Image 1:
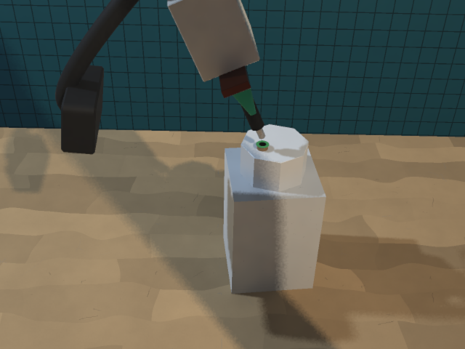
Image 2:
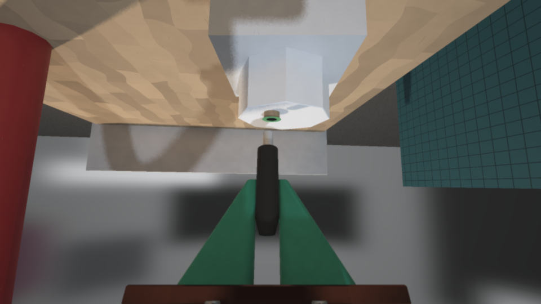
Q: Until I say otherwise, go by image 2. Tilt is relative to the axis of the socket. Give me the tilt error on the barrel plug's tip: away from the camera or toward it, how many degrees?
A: Away from the camera, 22°

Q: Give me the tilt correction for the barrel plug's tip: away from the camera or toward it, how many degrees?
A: Toward the camera, 22°

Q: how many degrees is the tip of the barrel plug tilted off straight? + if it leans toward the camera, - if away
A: -22°

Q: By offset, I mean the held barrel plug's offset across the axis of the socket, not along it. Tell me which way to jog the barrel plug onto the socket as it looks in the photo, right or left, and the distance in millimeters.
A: Right, 2.0 millimeters
